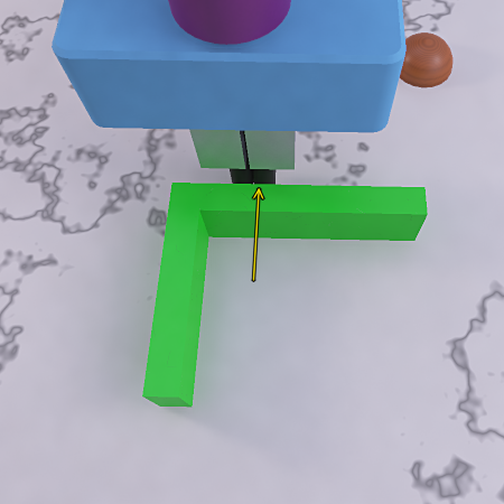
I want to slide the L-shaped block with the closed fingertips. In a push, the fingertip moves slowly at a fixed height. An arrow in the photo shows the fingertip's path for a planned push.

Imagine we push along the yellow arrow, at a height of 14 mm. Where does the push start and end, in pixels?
From (253, 280) to (258, 189)

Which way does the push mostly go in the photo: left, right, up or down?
up

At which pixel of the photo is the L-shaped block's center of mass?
(251, 249)

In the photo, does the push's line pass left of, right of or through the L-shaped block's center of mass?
Through it

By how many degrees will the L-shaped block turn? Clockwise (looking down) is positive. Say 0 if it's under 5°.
0
